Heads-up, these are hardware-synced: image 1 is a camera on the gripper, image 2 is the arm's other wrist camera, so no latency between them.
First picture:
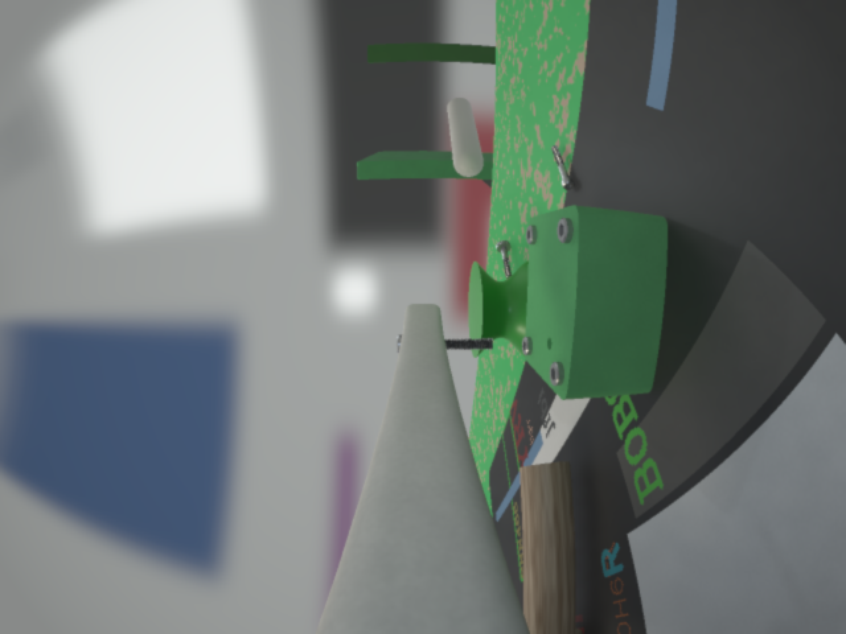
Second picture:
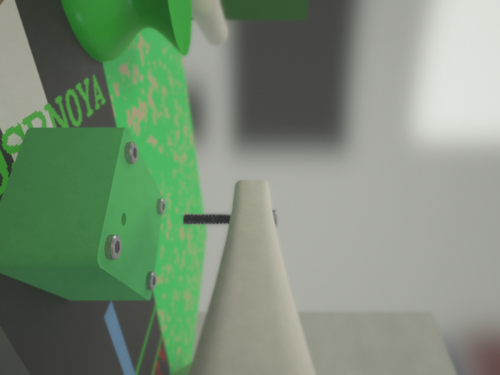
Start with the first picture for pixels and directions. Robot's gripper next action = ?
It's lined up and straight, so slide it straight in.
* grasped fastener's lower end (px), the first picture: (492, 344)
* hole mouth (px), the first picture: (549, 343)
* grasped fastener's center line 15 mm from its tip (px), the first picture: (432, 344)
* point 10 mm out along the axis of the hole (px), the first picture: (512, 344)
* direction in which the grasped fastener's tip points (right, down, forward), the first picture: [1.00, 0.00, 0.00]
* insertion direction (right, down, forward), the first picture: [1.00, 0.00, 0.00]
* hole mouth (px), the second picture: (123, 219)
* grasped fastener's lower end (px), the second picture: (183, 219)
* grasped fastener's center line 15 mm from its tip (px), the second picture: (242, 219)
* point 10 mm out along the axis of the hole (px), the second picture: (163, 219)
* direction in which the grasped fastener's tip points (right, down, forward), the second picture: [-1.00, 0.00, 0.00]
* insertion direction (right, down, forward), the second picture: [-1.00, 0.00, 0.00]
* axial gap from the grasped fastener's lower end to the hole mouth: 15 mm
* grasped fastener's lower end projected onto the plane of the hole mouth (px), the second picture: (123, 219)
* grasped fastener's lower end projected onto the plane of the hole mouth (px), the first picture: (549, 343)
